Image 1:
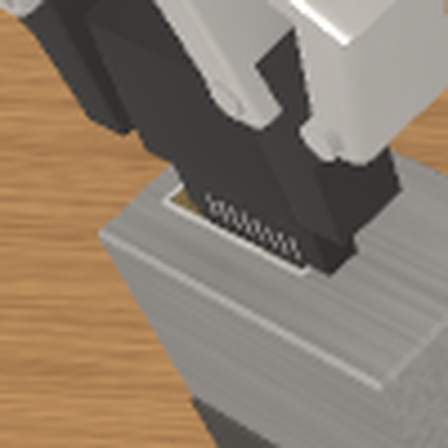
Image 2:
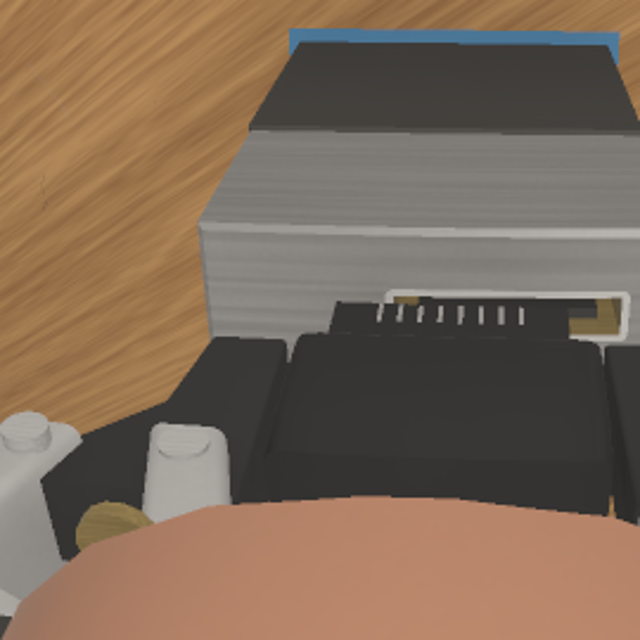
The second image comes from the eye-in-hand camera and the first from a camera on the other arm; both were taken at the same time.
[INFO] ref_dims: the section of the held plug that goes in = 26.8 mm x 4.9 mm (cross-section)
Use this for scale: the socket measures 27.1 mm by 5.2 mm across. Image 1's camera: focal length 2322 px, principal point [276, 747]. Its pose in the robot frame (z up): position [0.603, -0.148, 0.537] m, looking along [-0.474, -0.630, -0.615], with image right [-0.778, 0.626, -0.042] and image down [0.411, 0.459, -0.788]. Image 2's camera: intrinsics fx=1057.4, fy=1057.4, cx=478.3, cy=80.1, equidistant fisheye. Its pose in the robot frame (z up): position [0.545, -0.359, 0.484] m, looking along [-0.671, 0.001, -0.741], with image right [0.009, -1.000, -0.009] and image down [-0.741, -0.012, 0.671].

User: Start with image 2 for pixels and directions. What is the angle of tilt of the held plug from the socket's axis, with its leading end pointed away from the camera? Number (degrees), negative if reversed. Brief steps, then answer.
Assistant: Leading end at [451, 321]
20 mm back along its center line: [442, 429]
If it were straight, that would be at [446, 421]
The difference has a component of 8.5 px away from the camera
At about 7.91 px/mm, that's 8.5 / 7.91 = 1.1 mm
Its back end leans asin(1.1 / 20) = 3° that way, so its leading end points toward the camera
So: -3

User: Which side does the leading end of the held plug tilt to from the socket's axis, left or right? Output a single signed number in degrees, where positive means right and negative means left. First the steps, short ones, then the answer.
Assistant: Leading end at [451, 321]
20 mm back along its center line: [442, 429]
If it were straight, that would be at [446, 421]
The difference has a component of 4.0 px left
At about 9.97 px/mm, that's 4.0 / 9.97 = 0.4 mm
Its back end leans asin(0.4 / 20) = 1° that way, so its leading end points right
So: 1

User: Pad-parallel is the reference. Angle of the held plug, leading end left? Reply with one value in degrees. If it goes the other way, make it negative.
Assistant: -1
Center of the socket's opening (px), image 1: [248, 220]
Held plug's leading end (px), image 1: [273, 228]
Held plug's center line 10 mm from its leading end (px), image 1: [246, 165]
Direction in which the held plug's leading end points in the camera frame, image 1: [0.31, 0.57, 0.76]
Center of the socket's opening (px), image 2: [507, 316]
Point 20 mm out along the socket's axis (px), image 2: [511, 413]
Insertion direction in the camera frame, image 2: [0.00, -0.30, 0.95]
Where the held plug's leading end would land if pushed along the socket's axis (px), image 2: [452, 312]
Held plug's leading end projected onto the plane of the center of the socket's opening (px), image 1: [279, 239]
